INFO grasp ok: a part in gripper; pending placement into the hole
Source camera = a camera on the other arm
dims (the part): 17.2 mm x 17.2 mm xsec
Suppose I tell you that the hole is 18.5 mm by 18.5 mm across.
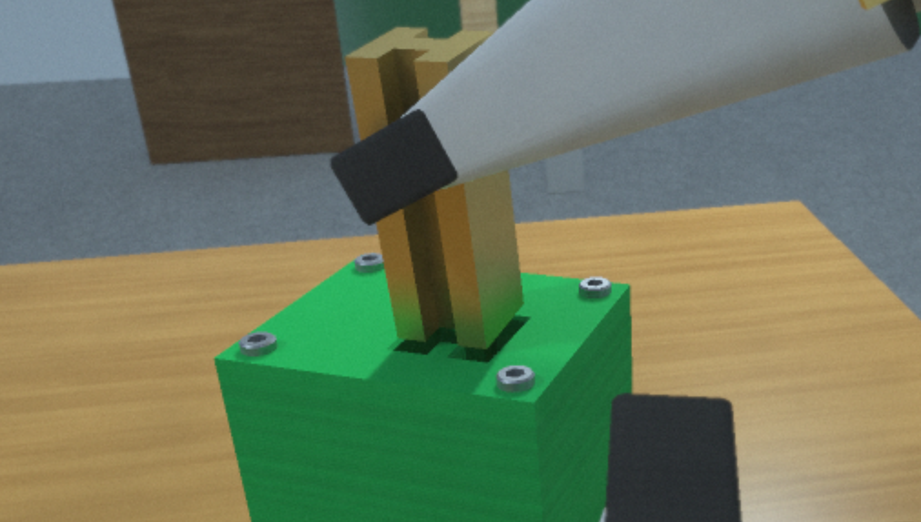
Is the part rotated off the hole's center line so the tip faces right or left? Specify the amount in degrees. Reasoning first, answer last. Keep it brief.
Tip at [462, 320]
30 mm back along its center line: [438, 163]
If it were straight, that would be at [445, 158]
The difference has a component of 7.2 px left
At about 6.03 px/mm, that's 7.2 / 6.03 = 1.2 mm
Its upper end leans asin(1.2 / 30) = 2° that way, so its tip points right
=> Right, 2°
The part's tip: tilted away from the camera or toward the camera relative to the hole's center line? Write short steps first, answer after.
If it were straight, the part would be seen about 66° from end-on
It's seen about 62° from end-on
Its upper end leans 66 - 62 = 4° toward the camera, so its tip points away from the camera
=> Away
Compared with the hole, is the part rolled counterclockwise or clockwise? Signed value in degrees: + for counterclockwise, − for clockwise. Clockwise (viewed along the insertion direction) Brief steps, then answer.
Across its tip, its midline runs from [419, 315] to [505, 325]
Matched to the hole, that would run from [419, 315] to [505, 325]
So it's rolled about 0°
=> 0
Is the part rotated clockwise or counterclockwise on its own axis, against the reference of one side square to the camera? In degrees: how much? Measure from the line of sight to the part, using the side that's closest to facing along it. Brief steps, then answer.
Across its tip, its midline runs from [419, 315] to [505, 325]
Square to the camera, that would run from [414, 326] to [509, 314]
So it's rolled about 29° clockwise
=> Clockwise, 29°
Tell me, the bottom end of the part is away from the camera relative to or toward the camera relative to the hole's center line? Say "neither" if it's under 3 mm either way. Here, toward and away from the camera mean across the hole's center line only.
neither
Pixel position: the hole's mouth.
[460, 332]
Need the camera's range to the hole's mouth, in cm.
20.9 cm
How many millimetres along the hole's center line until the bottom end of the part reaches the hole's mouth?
2.0 mm
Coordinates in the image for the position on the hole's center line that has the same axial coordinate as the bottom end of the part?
[459, 323]
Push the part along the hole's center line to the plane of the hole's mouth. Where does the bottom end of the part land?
[463, 330]
